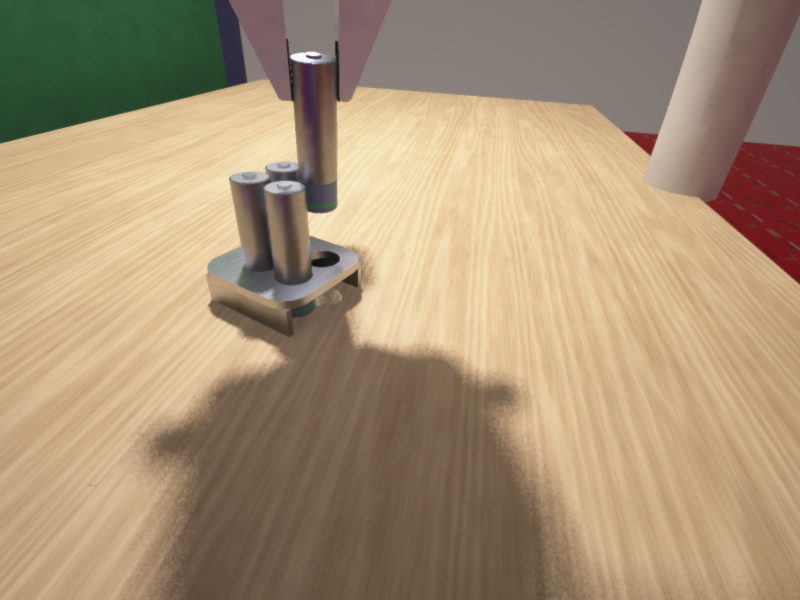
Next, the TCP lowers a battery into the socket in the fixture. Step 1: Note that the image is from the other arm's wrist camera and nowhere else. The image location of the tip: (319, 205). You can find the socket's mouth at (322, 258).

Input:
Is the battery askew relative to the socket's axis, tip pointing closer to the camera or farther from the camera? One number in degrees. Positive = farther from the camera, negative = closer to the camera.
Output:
7
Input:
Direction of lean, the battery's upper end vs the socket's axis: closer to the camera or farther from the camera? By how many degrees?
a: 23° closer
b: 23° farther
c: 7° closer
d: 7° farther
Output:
c
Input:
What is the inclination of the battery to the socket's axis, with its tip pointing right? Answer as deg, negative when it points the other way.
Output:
-1
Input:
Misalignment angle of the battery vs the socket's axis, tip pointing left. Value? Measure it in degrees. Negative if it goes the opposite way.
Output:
1
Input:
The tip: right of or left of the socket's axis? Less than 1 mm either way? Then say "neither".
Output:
neither
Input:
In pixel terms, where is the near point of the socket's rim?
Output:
(323, 267)
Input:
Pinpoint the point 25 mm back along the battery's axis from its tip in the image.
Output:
(317, 155)
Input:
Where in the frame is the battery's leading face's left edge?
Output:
(300, 205)
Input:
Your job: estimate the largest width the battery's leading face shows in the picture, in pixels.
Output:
37
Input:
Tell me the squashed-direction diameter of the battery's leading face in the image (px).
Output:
18
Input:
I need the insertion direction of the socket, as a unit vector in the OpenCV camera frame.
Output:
[-0.05, 0.83, 0.56]
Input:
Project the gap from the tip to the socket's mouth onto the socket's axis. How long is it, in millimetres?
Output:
30.4 mm
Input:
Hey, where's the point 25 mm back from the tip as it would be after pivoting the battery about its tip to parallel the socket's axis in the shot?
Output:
(316, 153)
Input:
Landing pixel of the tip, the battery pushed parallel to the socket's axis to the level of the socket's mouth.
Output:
(322, 258)
